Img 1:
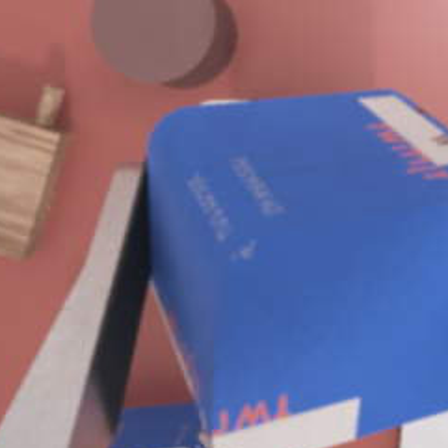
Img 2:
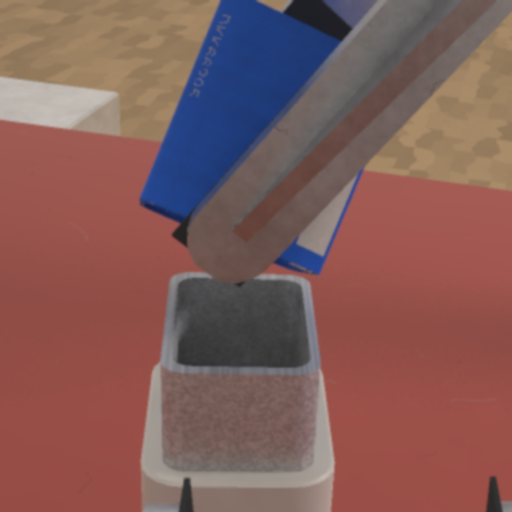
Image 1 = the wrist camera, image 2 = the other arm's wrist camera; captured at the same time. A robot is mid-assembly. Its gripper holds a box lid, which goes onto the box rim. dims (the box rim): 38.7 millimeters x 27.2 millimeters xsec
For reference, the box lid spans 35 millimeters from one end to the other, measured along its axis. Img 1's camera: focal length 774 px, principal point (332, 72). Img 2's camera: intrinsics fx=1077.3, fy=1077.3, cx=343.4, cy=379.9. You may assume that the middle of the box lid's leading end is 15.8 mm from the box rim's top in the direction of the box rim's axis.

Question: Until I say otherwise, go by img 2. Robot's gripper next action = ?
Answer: Swing the box lid's back end 21 degrees left and 26 degrees towards the camera, pivoting on its leading end. Shift the box lid 3.4 mm right. Then push it straight on.
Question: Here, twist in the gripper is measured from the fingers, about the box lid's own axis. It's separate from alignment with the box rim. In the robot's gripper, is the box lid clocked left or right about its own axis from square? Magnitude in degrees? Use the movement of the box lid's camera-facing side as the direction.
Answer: left, 5 degrees
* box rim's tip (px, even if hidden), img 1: (288, 199)
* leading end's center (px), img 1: (285, 190)
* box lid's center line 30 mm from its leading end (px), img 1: (374, 304)
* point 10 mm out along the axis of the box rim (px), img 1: (285, 207)
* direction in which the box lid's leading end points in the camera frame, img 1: [-0.41, -0.34, 0.85]
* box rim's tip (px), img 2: (240, 319)
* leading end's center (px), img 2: (222, 238)
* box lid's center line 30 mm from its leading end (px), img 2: (289, 78)
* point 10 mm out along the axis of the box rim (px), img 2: (242, 269)
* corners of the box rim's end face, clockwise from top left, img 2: (170, 271), (308, 275), (322, 375), (158, 372)
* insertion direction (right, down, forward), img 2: [-0.07, 0.85, 0.51]
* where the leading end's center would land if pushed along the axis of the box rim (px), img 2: (221, 318)
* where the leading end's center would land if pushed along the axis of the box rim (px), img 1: (289, 179)
